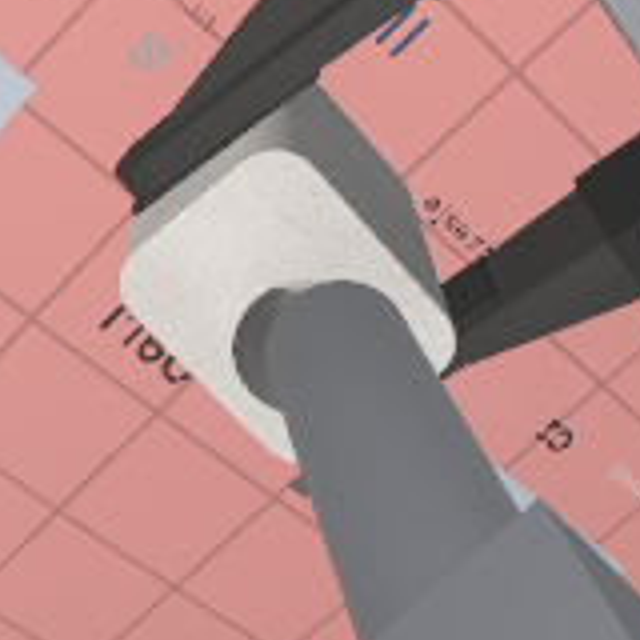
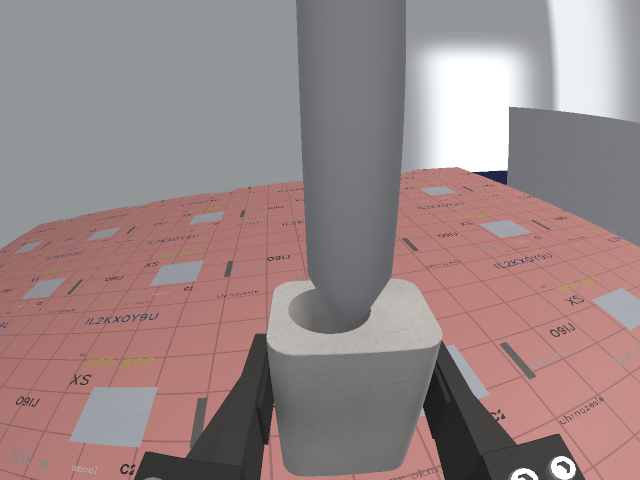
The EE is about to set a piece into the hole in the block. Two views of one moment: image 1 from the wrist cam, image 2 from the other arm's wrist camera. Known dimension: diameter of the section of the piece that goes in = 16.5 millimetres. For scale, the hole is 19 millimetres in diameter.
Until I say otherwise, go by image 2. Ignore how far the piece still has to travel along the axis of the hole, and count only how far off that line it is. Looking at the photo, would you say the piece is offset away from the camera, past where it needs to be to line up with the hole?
No
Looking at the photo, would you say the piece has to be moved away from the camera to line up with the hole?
Yes
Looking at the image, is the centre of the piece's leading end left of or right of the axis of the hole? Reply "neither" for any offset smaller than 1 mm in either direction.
Right
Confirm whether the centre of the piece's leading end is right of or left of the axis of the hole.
Right
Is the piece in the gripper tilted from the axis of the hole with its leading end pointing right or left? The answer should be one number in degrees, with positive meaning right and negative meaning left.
1
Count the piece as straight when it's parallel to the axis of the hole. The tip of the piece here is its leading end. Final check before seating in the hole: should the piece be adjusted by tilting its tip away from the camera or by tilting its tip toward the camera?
It should be adjusted by tilting its tip 7° toward the camera.
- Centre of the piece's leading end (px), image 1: [323, 316]
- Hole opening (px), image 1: [309, 349]
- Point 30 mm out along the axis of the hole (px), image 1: [321, 476]
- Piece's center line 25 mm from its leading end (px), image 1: [363, 405]
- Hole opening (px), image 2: [329, 308]
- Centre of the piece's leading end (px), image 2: [348, 307]
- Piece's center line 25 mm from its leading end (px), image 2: [351, 197]
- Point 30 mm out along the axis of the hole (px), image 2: [331, 178]
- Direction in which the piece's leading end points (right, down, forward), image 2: [0.02, 0.87, 0.50]
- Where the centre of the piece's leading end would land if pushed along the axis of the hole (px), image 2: [347, 320]
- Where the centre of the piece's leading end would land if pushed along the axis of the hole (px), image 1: [321, 304]
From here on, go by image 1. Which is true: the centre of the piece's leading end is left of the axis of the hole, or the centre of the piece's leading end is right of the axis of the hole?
Right
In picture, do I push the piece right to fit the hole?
No
